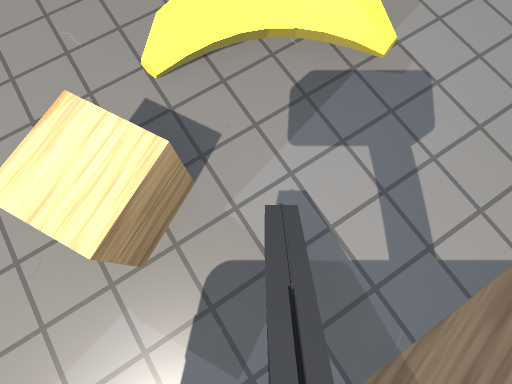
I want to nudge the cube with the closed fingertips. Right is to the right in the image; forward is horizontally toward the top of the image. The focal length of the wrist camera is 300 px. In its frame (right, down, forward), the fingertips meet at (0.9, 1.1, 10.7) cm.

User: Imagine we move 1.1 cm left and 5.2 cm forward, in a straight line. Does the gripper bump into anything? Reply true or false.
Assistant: false
